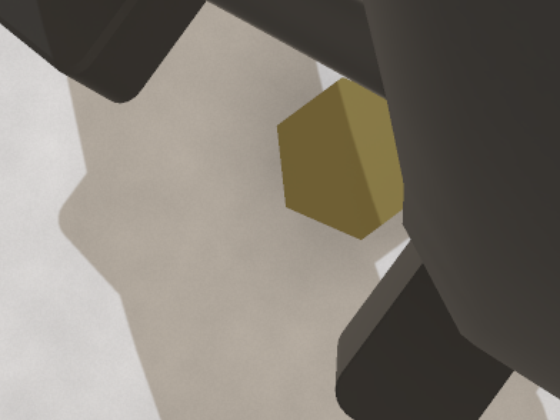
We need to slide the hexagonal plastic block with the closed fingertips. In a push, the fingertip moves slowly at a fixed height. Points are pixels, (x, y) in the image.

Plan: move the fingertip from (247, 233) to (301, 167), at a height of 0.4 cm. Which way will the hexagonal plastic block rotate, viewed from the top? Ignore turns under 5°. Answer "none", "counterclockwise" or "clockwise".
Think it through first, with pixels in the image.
In the image, it goes mostly up.
The center of mass is at (351, 159).
The push's line passes left of the center of mass.
Pushing up, left of the center of mass, turns it clockwise.
Answer: clockwise
